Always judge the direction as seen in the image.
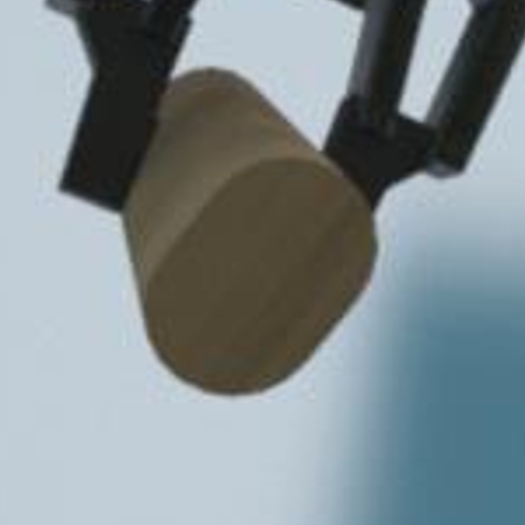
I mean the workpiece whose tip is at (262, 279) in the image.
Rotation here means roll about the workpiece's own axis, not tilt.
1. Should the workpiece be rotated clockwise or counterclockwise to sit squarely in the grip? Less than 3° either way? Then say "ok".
Counterclockwise
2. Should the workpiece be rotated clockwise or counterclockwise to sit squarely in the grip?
Counterclockwise
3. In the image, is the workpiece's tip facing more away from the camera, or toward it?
Toward
